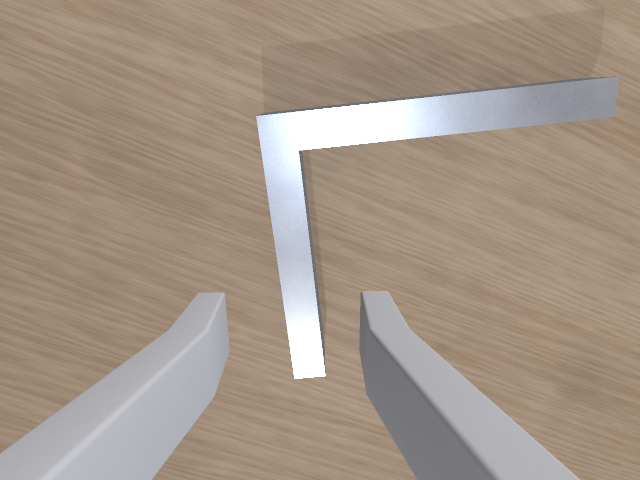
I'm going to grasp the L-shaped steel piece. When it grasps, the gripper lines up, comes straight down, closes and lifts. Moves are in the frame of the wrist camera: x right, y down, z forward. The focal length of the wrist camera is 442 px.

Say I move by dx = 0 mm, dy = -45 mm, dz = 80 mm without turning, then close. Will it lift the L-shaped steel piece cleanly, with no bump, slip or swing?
No.

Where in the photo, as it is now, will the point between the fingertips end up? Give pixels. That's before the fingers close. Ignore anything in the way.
[304, 190]
